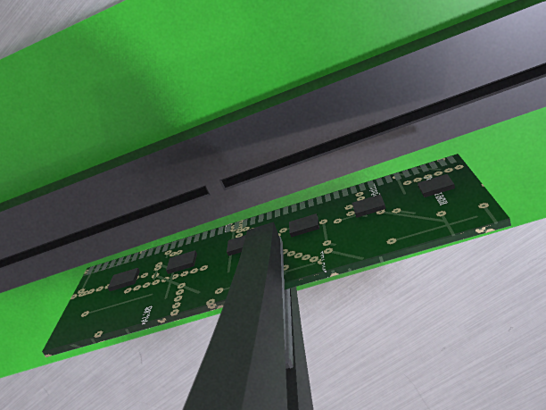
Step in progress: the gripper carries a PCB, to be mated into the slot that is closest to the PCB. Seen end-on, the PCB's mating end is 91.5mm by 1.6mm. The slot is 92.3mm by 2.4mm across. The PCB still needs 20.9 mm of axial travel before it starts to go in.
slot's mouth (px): (388,125)
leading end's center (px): (263,216)
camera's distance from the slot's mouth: 14.7 cm
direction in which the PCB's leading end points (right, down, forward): [0.02, -0.44, 0.90]
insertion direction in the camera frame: [0.09, -0.45, 0.89]
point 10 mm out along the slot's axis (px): (393,140)
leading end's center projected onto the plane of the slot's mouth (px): (270,179)
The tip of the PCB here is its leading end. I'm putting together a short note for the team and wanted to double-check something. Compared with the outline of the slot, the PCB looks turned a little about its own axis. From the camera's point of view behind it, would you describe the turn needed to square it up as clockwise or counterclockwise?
Counterclockwise
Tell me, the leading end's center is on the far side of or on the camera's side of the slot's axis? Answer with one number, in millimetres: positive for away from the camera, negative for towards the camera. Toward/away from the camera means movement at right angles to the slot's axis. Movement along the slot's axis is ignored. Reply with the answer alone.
+13.4
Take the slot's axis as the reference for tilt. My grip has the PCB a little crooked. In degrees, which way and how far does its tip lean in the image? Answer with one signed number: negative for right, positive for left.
4.3°
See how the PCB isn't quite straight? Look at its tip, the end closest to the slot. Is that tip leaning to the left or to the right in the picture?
Left
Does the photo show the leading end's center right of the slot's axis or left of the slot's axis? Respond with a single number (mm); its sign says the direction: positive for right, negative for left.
-30.8
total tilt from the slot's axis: 4.3°
